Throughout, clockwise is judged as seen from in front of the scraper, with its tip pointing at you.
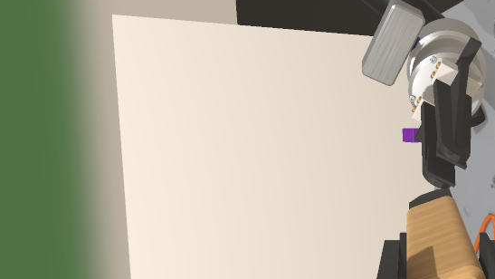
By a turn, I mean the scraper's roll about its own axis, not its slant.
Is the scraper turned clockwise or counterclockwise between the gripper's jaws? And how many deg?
clockwise, 20°
